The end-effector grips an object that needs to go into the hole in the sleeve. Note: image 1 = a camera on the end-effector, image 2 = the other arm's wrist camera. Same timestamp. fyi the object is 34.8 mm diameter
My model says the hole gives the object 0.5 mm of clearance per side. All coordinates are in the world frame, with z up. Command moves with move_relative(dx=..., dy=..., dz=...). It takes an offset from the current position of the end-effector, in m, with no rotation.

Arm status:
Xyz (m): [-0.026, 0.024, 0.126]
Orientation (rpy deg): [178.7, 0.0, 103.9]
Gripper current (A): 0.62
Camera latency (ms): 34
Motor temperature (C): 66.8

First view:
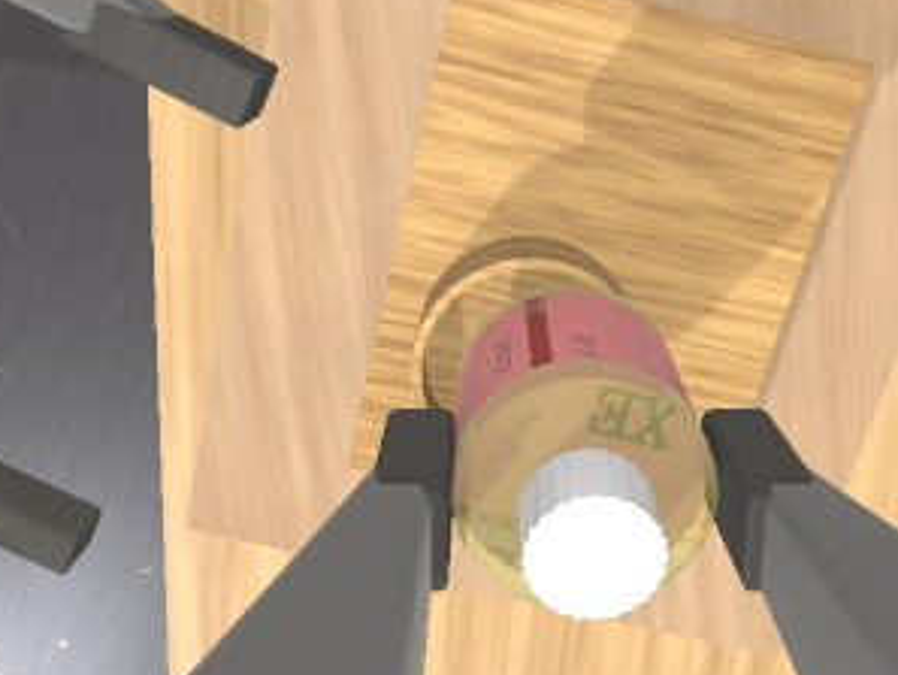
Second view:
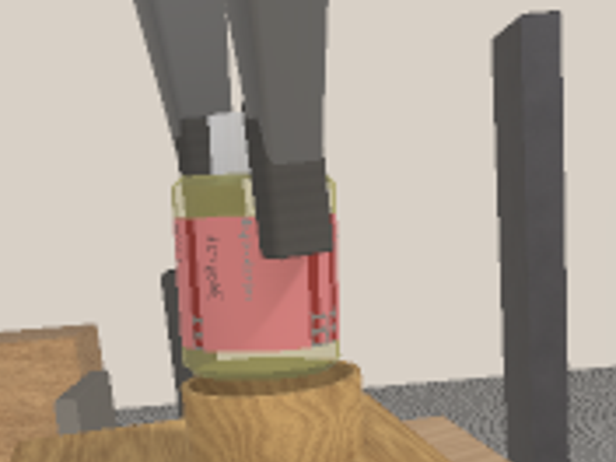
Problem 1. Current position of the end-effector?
[-0.026, 0.024, 0.126]
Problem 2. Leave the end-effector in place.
move_relative(dx=0.000, dy=0.000, dz=0.000)
